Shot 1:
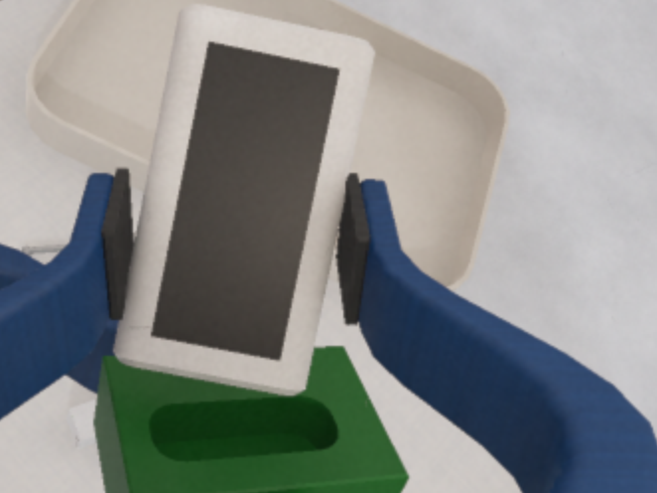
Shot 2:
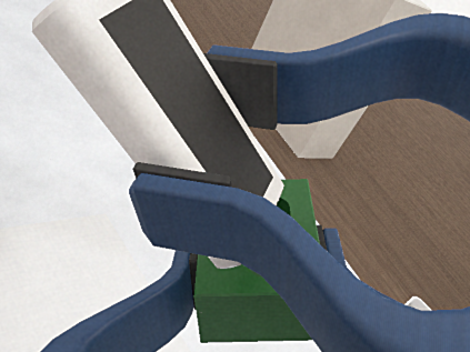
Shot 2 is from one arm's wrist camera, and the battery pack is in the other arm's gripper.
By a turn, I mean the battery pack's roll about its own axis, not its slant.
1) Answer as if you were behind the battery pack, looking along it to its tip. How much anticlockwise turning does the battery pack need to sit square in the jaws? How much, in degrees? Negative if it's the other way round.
-3
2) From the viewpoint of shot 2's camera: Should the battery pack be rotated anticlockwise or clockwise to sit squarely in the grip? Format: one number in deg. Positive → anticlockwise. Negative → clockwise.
-3
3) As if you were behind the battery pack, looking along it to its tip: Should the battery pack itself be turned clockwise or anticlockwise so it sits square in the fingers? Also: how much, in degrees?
3 degrees clockwise
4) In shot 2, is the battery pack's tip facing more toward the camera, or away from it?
away
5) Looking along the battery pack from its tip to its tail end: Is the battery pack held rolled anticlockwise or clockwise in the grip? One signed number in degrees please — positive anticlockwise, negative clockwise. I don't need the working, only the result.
-3
